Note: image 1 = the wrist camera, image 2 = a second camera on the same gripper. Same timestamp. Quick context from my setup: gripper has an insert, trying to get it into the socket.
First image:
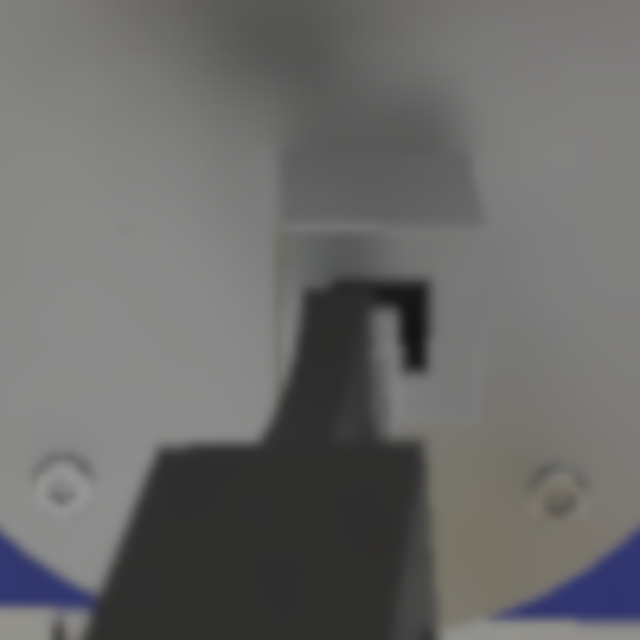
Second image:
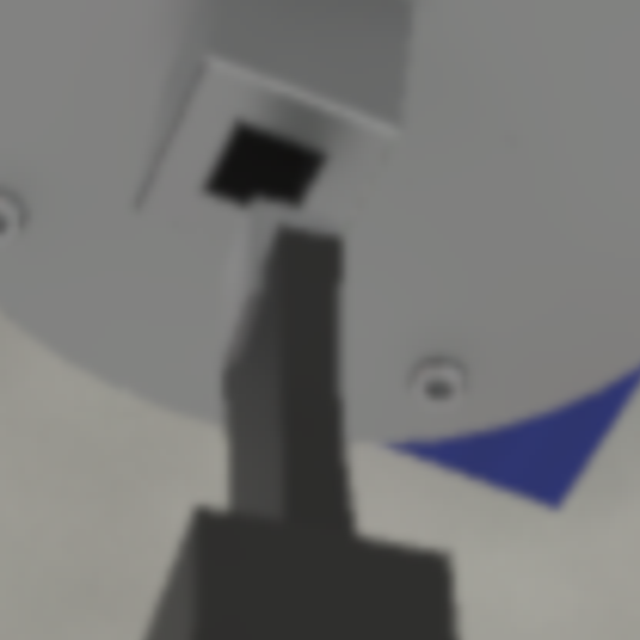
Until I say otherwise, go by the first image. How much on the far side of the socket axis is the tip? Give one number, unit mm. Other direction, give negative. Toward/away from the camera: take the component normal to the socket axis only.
-1
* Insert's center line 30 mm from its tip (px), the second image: (285, 511)
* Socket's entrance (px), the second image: (264, 173)
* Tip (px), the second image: (280, 231)
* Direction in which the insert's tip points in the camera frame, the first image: [0.14, -0.16, 0.98]
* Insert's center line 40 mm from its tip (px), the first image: (300, 572)
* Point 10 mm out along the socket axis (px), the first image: (385, 374)
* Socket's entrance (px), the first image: (380, 325)
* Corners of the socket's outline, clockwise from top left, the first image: (331, 276), (432, 279), (429, 374), (328, 372)
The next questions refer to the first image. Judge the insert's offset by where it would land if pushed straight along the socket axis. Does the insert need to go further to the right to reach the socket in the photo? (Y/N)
Y
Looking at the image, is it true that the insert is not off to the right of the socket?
Yes
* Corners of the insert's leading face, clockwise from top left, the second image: (257, 200), (321, 213), (302, 261), (239, 248)
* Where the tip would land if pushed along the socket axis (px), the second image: (287, 187)
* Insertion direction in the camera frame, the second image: [0.09, -0.51, 0.85]
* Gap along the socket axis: 6 mm
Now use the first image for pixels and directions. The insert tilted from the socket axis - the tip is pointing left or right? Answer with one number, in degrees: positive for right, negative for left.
7
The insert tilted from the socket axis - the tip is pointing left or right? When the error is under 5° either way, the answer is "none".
Right
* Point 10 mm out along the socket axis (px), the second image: (251, 248)
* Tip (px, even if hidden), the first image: (355, 346)
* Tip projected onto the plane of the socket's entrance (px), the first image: (353, 318)
